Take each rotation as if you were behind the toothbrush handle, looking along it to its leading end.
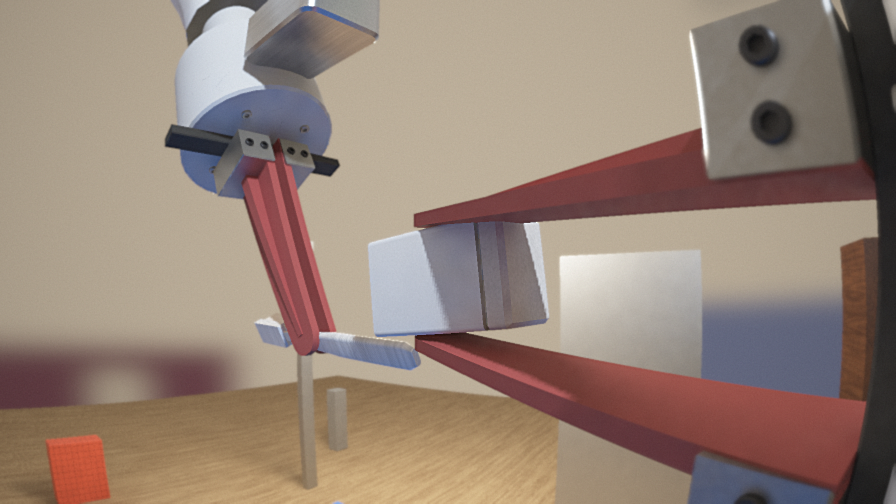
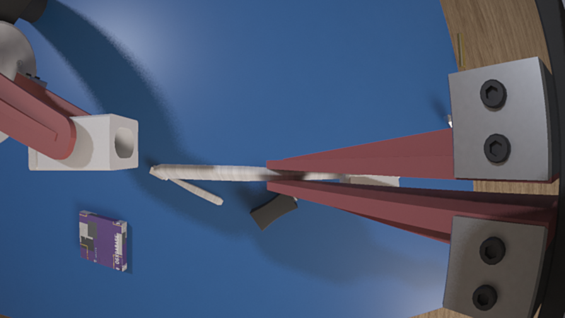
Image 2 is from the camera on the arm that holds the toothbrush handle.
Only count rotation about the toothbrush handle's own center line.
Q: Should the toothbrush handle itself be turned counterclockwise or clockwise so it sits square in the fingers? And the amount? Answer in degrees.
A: Counterclockwise, 25 degrees

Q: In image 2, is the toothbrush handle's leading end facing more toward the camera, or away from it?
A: Away

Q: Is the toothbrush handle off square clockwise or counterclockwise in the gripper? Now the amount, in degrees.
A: Clockwise, 25 degrees
